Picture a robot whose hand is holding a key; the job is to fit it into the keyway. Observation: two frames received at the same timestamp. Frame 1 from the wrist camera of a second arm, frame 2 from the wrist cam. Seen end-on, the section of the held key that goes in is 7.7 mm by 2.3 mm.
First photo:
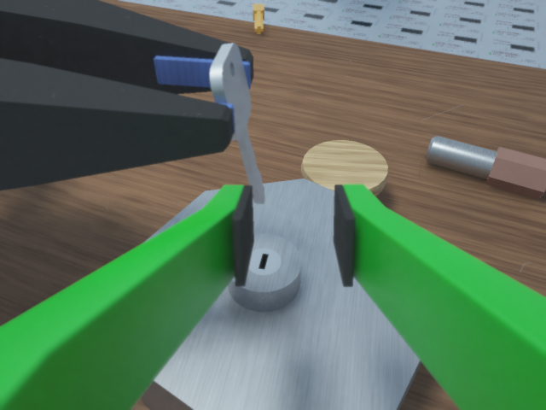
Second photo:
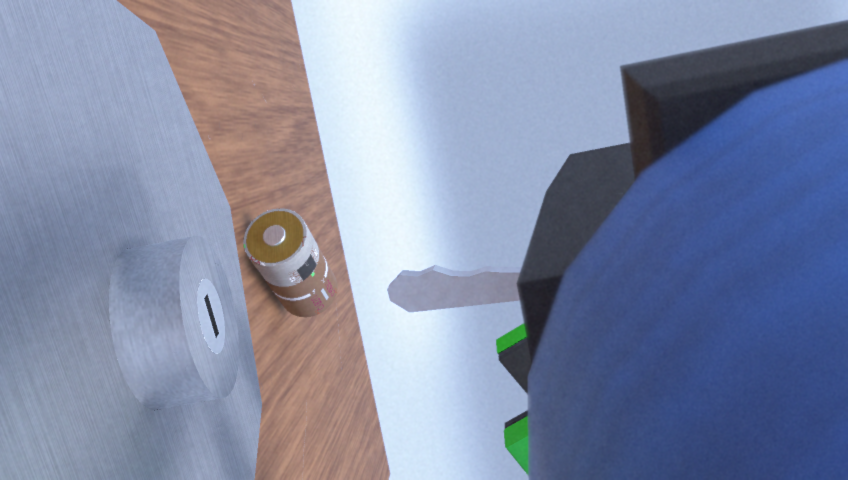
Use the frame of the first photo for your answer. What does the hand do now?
Tilt the key's tail end 11 deg to the right and 2 deg toward the viewer, pivoting on its tip. Roll it 3 deg clockwise, as seen from its tail end. Move the key 2 mm away from the viewer. Then guide it straight in.
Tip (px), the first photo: [261, 202]
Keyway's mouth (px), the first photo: [263, 261]
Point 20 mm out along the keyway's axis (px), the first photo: [263, 224]
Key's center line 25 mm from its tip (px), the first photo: [245, 140]
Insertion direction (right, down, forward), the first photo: [0.00, 0.74, 0.67]
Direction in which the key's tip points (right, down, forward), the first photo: [0.18, 0.75, 0.64]
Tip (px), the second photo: [389, 292]
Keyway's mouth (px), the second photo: [211, 316]
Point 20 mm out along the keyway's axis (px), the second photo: [319, 295]
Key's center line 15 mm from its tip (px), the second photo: [472, 282]
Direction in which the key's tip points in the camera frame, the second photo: [-0.96, 0.13, 0.26]
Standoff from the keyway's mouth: 32 mm
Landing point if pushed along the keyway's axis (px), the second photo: [213, 325]
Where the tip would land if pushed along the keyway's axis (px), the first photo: [262, 264]
